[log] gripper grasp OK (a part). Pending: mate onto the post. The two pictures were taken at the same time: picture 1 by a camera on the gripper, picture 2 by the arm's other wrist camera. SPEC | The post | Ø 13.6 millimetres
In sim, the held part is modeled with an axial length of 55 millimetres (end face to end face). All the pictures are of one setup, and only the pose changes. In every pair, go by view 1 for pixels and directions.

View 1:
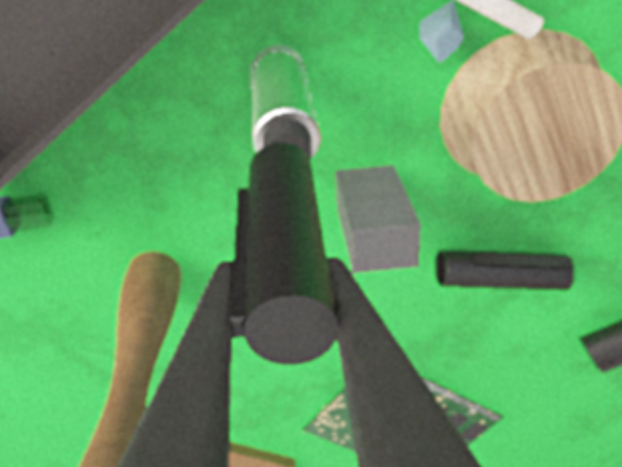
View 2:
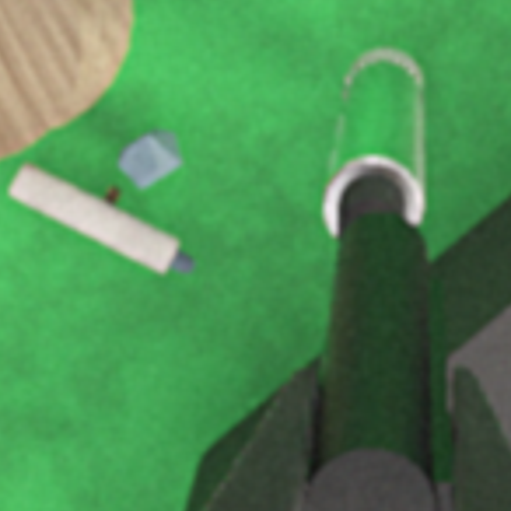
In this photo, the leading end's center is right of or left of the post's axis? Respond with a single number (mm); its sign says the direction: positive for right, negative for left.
-3

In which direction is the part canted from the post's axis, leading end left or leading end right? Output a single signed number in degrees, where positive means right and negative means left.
+1

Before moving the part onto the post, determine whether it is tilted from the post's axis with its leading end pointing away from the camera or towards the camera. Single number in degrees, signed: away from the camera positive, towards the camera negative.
0

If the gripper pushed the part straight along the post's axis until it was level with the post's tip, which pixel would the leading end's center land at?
[279, 165]

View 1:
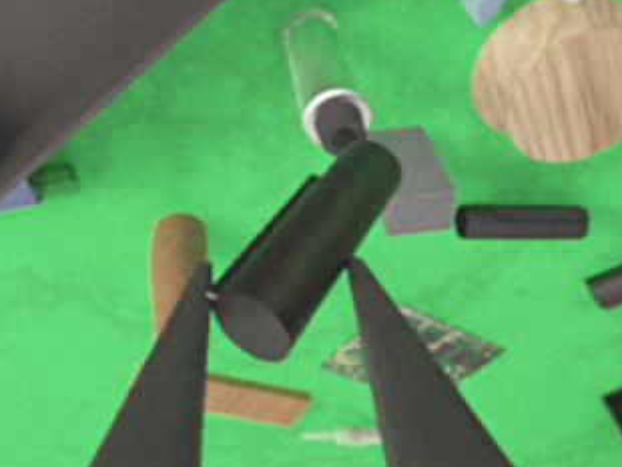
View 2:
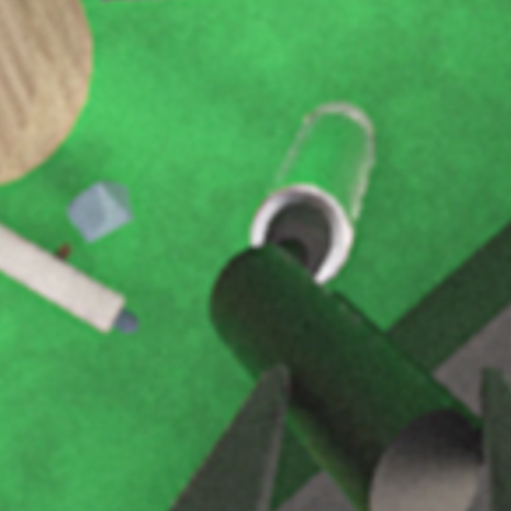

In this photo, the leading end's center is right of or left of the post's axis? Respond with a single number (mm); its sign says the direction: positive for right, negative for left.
+4

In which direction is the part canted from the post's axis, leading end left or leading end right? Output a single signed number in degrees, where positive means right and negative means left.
+32

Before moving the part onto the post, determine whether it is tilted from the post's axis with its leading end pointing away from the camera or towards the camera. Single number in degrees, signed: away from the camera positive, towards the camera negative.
+14

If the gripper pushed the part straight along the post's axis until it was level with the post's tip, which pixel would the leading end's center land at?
[364, 148]

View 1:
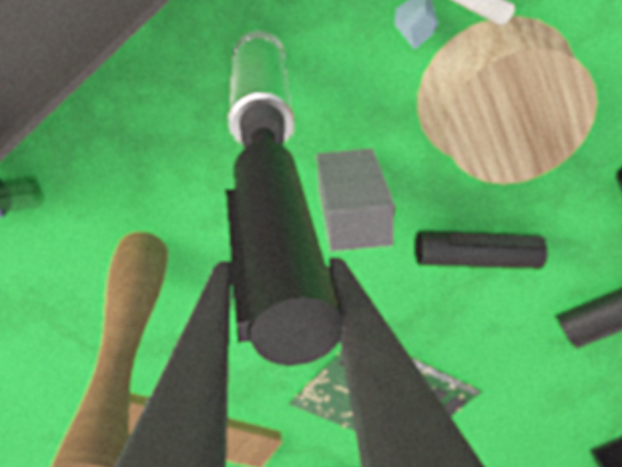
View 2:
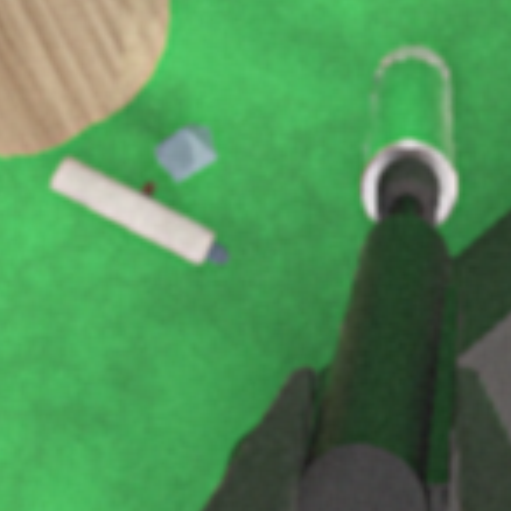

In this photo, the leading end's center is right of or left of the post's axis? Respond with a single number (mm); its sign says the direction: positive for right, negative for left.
0

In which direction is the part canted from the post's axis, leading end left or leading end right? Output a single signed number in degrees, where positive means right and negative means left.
-4

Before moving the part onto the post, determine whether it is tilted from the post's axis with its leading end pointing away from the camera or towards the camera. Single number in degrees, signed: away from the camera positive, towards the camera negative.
0

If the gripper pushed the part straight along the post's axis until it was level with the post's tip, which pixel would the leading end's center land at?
[263, 147]

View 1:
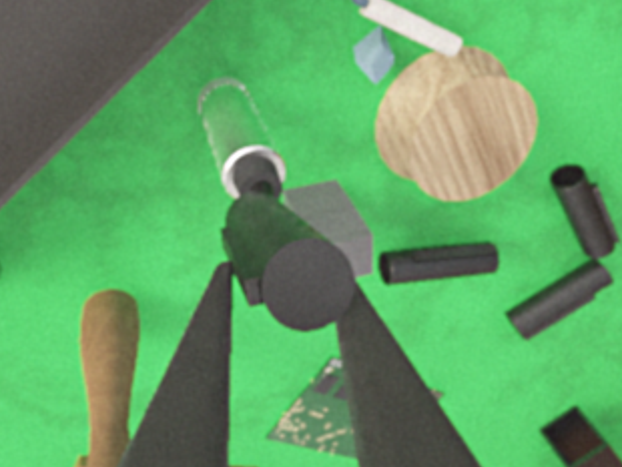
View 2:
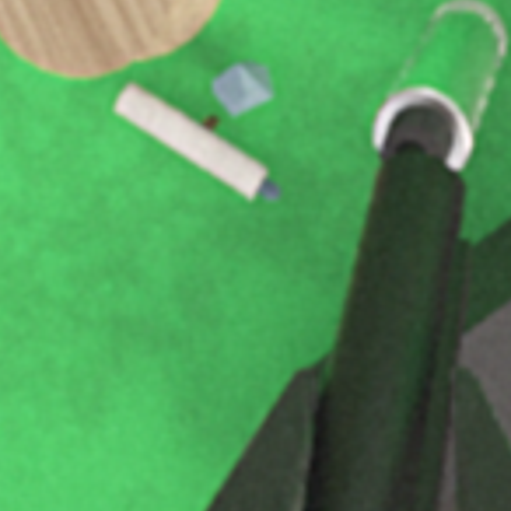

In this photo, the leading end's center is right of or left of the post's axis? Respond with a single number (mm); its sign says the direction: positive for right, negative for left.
-5

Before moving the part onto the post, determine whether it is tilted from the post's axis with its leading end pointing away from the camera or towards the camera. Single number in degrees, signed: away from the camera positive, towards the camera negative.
+22

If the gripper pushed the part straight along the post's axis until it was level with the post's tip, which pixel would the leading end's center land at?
[250, 207]

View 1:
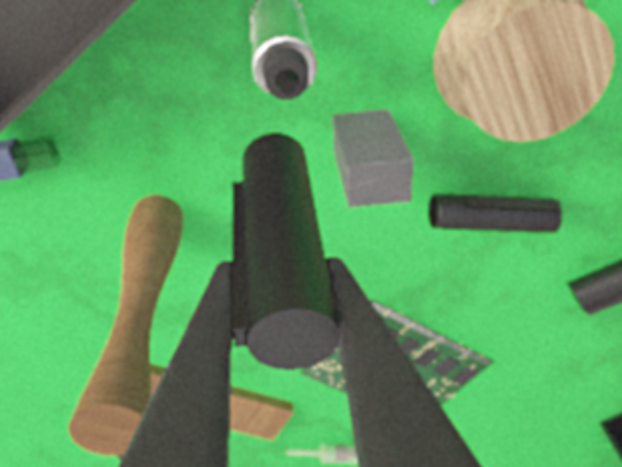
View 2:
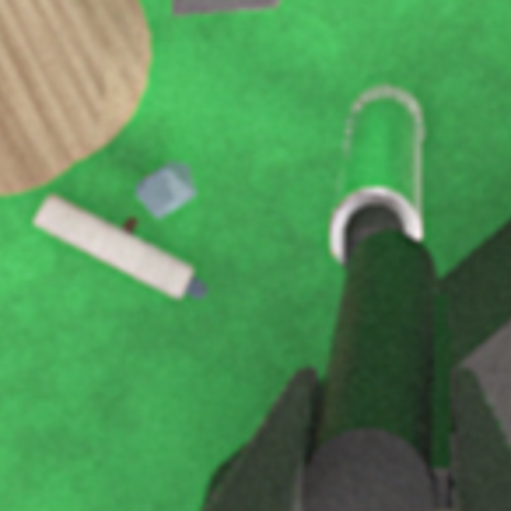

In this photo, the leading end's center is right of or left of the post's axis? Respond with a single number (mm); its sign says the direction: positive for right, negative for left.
-6

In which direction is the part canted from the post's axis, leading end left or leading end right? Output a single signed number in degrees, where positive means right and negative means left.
-1

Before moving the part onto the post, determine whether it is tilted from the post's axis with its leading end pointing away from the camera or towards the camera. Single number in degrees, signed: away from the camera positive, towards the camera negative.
-4

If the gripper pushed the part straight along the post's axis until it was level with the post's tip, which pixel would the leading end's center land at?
[271, 123]
